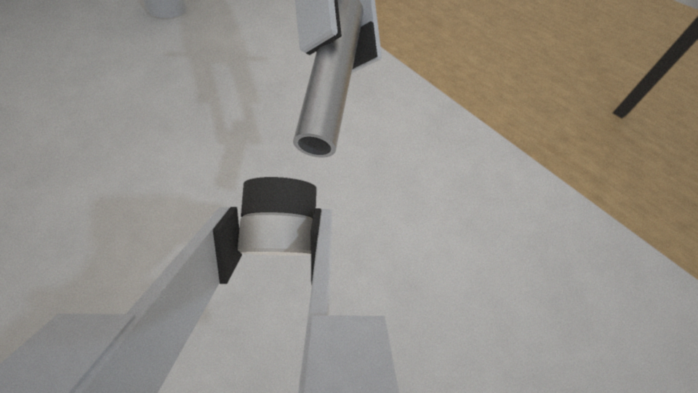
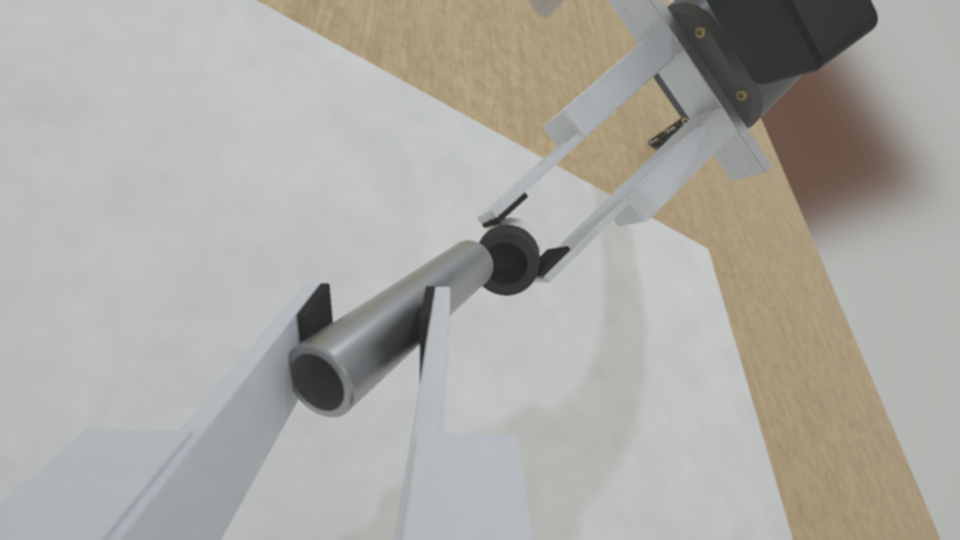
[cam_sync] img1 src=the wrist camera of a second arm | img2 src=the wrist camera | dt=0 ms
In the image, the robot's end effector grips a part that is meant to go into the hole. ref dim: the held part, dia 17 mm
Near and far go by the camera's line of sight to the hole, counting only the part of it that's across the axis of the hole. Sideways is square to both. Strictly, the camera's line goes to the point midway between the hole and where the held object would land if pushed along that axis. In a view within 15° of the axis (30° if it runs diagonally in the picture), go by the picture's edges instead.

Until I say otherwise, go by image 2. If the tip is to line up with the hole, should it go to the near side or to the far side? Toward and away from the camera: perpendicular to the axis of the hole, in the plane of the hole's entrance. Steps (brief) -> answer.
Image 2: tip at (470,263), hole at (504,264)
Image 1: tip at (314,146), hole at (280,186)
Let g be the gap along the axis, d the offset away from image 2's camera, and s the offset to the right in image 2
s ≈ -11.8 mm
In image 2 it looks 3.2 mm out along the axis: 0.36 g + 0.93 d + 0.09 s = 3.2
In image 1 it looks 16.6 mm out along the axis: 0.97 g - 0.23 d + 0.08 s = 16.6
Solving: g = 17.6 mm, d = -2.2 mm
Answer: Far side
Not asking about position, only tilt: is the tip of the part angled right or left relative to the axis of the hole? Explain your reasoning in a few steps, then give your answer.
Tip at (470,263)
50 mm back along its center line: (391,324)
If it were straight, that would be at (434,332)
The difference has a component of 42.9 px left
At about 4.01 px/mm, that's 42.9 / 4.01 = 10.7 mm
Its back end leans asin(10.7 / 50) = 12° that way, so its tip points right
Answer: Right
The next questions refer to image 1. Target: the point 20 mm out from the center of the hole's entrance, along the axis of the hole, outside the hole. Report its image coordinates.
(283,135)
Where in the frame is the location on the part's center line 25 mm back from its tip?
(326,95)
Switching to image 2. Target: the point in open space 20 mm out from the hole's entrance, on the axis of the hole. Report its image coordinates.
(498,284)
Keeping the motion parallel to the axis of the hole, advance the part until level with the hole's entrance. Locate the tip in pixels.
(478,248)
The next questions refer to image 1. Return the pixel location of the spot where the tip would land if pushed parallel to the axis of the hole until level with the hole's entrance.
(312,190)
